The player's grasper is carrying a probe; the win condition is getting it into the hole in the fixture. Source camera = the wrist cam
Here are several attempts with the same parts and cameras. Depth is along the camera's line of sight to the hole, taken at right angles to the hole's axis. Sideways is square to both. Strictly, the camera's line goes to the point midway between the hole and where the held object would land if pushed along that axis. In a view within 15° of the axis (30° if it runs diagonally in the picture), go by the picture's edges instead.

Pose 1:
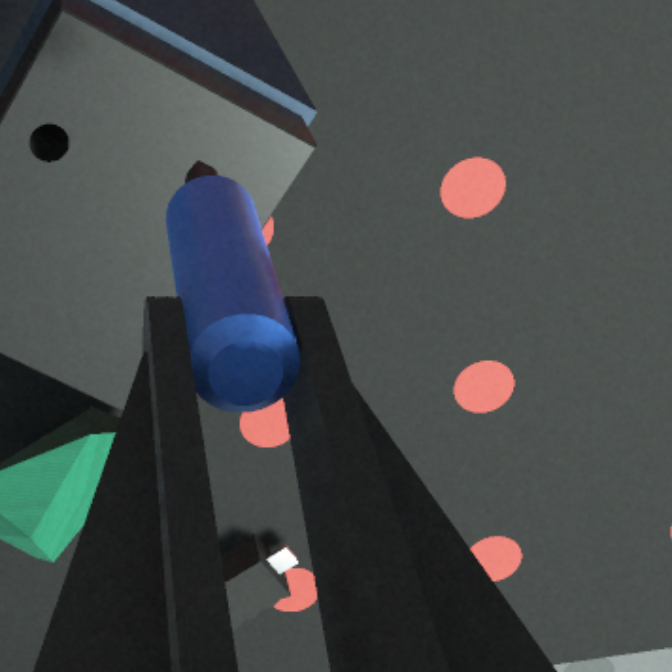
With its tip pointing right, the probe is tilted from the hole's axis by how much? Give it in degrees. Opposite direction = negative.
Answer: 1
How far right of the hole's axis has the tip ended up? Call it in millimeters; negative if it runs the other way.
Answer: 22.0
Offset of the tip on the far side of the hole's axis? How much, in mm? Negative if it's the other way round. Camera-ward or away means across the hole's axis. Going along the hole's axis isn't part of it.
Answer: -4.1
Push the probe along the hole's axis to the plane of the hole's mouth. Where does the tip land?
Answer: (180, 99)
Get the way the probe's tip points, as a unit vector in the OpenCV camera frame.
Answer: [0.02, -0.45, 0.89]

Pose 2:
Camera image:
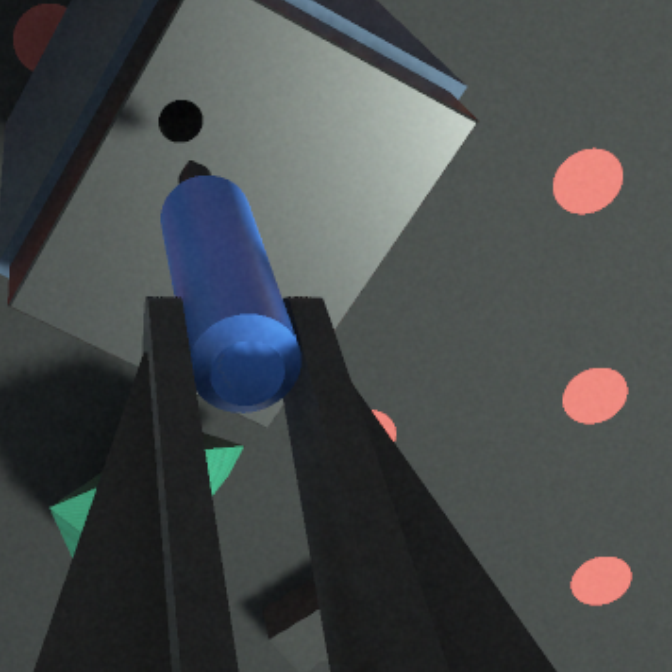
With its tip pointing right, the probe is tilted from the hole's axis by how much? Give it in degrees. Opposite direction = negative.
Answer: 1
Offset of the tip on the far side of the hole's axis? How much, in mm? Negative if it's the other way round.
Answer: 3.2
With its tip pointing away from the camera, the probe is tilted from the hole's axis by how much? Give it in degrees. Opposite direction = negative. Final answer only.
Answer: -1
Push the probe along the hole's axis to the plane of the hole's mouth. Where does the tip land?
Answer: (184, 141)
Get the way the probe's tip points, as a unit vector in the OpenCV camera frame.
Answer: [0.00, -0.45, 0.89]

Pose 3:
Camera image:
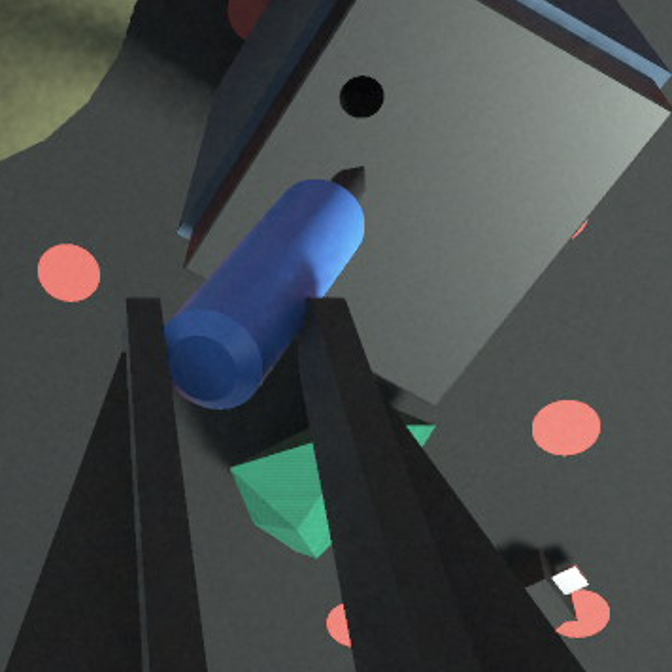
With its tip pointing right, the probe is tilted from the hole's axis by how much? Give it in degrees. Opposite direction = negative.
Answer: 16
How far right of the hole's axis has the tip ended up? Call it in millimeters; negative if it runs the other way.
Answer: -0.3
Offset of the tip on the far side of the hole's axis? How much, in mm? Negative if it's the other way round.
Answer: 4.1
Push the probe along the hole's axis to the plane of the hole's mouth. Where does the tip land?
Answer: (360, 123)
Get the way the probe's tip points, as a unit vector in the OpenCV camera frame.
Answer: [0.45, -0.42, 0.79]

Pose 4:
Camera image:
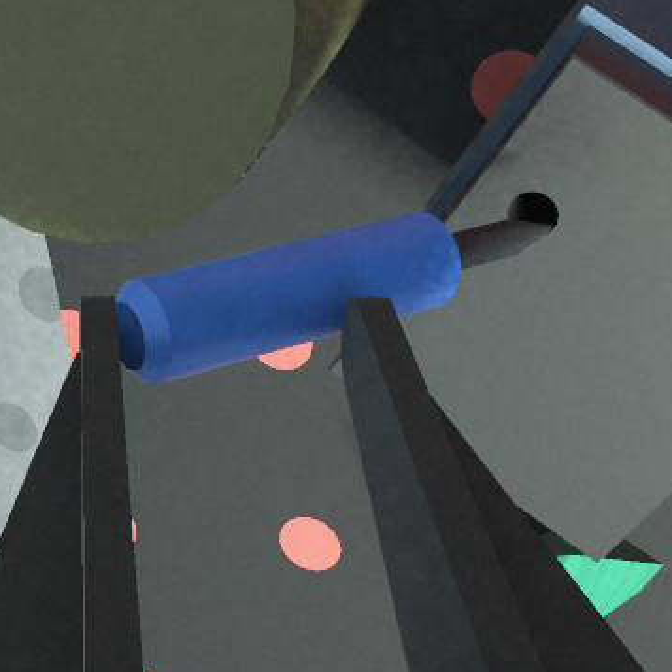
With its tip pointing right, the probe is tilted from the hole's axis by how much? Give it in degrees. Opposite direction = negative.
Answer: 34
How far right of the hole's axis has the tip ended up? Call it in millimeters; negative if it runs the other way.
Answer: 2.7
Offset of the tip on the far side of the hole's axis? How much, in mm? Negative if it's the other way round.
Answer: -4.0
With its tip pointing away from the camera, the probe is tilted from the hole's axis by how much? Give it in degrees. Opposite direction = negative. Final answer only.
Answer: -10
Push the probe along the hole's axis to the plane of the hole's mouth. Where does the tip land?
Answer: (564, 196)
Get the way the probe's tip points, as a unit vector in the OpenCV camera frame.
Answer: [0.88, -0.22, 0.42]

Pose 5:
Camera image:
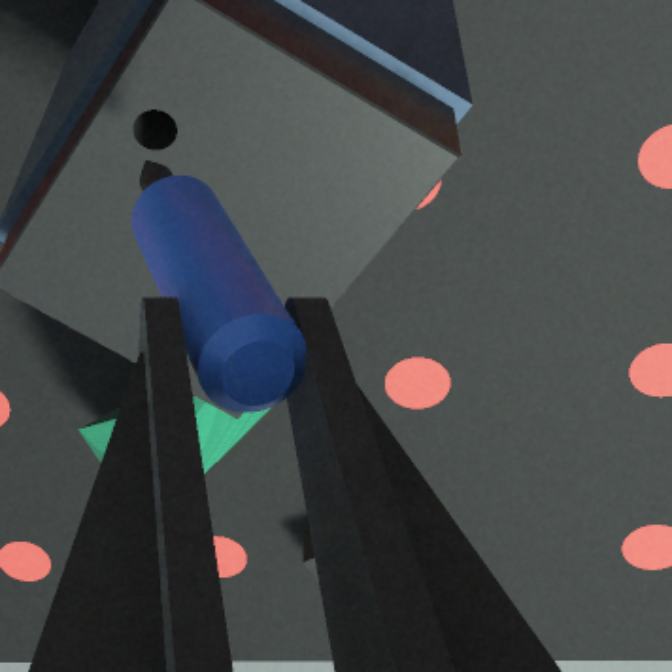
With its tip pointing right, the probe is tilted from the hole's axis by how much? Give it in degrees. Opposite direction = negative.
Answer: -15
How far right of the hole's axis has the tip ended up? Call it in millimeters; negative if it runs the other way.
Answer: 0.0
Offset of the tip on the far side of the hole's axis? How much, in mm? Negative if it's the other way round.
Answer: 0.0
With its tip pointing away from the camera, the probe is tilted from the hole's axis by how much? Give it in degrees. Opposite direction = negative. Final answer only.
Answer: 11
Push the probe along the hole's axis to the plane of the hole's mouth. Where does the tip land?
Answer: (155, 130)
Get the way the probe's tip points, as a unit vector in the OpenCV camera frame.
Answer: [-0.12, -0.45, 0.88]

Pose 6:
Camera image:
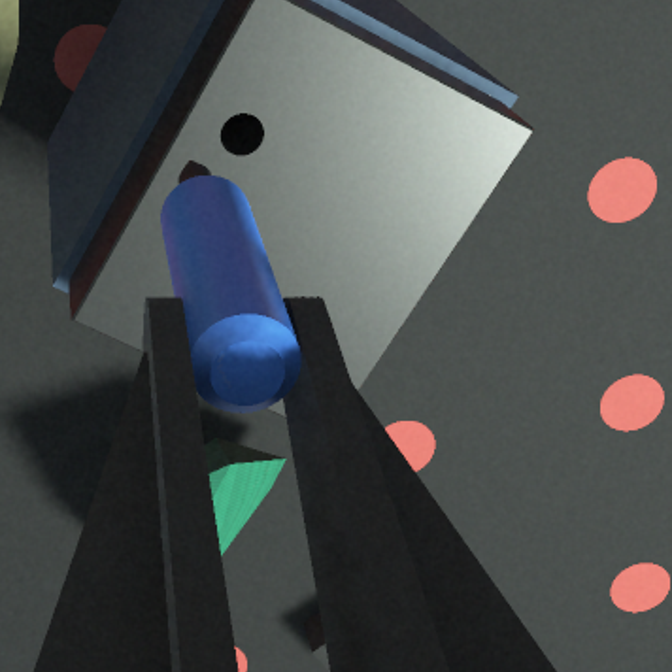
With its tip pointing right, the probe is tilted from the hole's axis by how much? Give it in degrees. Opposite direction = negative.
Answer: 2
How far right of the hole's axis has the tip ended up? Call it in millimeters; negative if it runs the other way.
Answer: -8.4
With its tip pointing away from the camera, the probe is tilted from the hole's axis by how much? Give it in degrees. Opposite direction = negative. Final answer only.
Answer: -2
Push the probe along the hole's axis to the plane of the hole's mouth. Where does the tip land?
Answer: (182, 138)
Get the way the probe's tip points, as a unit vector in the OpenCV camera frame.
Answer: [0.00, -0.45, 0.89]

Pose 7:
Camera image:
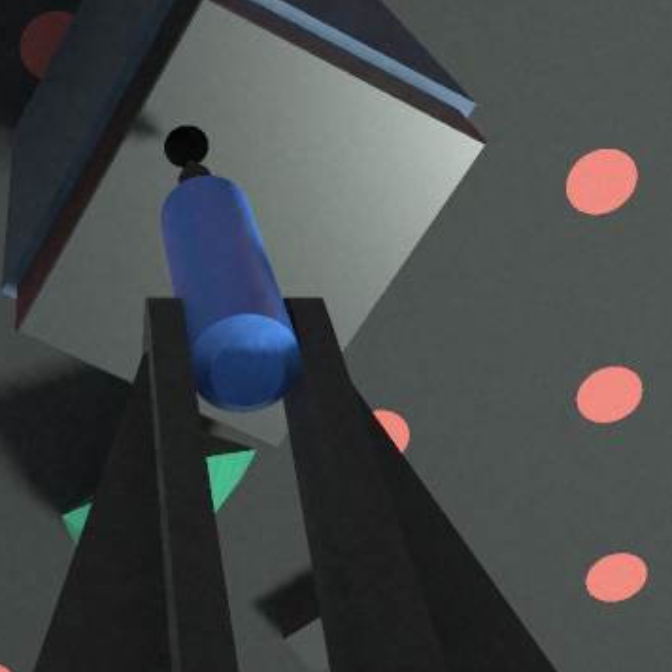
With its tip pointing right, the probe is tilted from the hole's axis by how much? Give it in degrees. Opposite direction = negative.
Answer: 0
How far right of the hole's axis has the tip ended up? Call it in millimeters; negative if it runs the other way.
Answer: 0.0
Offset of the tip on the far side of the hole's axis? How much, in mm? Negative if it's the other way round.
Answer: 0.0
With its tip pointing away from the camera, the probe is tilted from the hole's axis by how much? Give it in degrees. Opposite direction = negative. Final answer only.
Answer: 0
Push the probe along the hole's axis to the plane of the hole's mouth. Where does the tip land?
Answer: (186, 146)
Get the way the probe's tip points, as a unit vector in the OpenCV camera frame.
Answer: [0.00, -0.45, 0.89]

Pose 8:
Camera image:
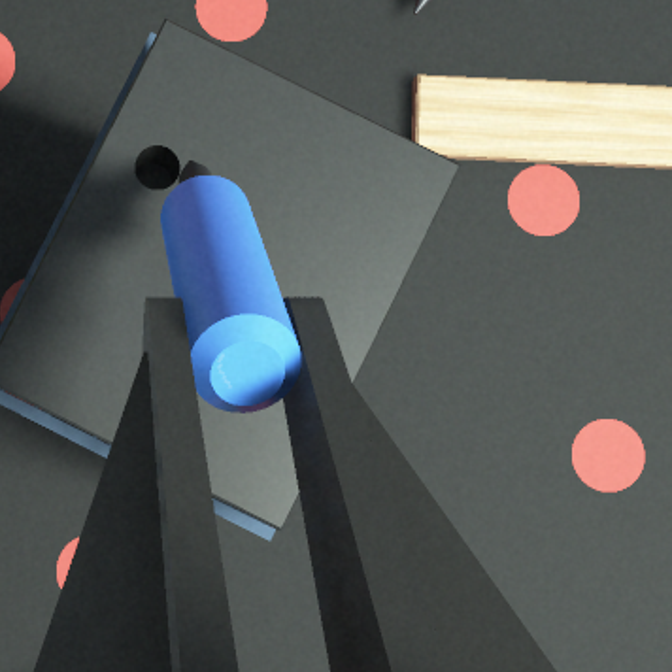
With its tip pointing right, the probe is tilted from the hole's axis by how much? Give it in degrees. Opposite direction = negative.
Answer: 0
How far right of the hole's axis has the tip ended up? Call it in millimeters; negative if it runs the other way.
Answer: 4.4
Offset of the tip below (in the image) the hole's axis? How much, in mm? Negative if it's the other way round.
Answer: 0.0
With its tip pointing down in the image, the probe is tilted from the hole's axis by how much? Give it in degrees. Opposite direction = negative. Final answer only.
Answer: -31
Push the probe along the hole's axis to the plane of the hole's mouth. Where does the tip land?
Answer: (187, 167)
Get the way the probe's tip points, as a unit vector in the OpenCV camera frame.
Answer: [0.00, -0.45, 0.89]
